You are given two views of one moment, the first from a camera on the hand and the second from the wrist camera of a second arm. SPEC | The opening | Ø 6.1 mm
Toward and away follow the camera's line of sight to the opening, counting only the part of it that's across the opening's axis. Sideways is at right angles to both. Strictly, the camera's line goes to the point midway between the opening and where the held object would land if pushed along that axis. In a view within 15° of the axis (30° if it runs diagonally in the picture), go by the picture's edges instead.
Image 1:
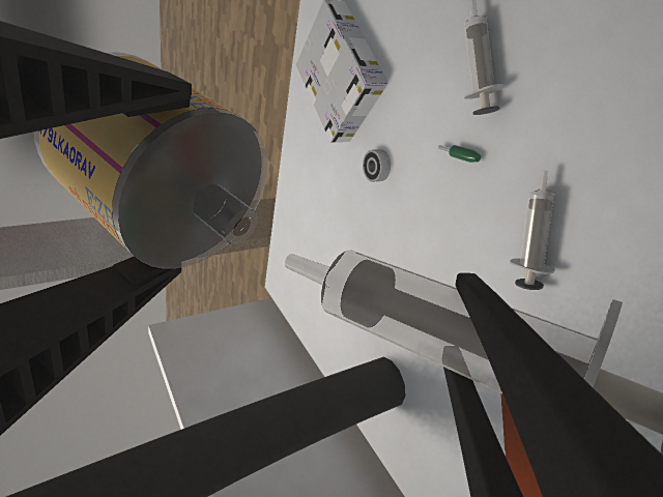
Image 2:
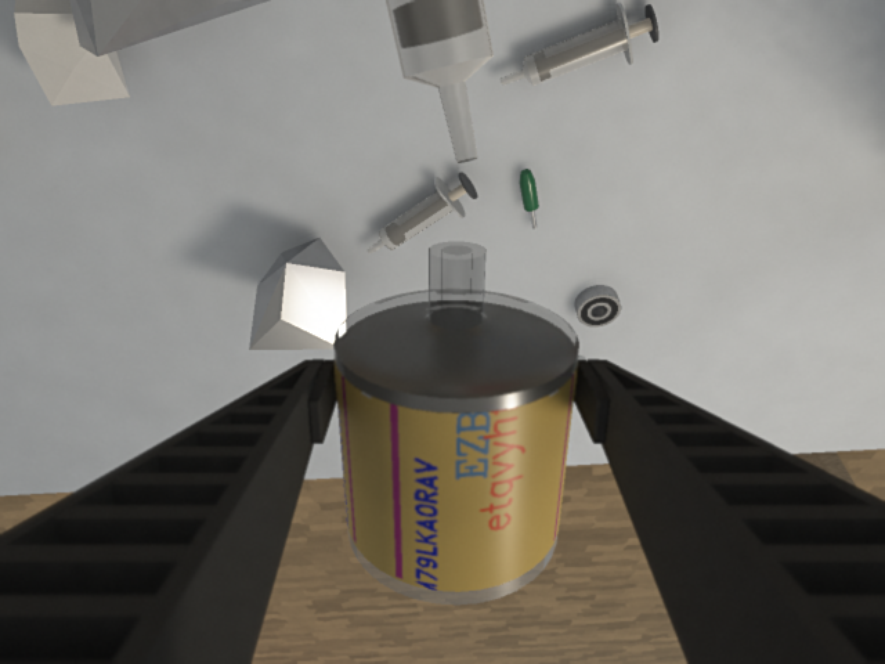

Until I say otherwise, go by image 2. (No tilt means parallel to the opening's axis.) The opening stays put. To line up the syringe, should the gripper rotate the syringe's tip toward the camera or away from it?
Rotate the tip 4° away from the camera.
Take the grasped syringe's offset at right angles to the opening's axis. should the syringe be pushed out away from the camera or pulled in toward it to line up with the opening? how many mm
pulled in toward the camera, 2.7 mm
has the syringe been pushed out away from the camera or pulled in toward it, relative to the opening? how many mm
pushed out away from the camera, 2.7 mm
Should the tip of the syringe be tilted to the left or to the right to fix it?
The tip should be tilted to the left.
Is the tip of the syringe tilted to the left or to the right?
The tip is tilted to the right.
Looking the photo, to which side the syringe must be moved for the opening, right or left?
Left
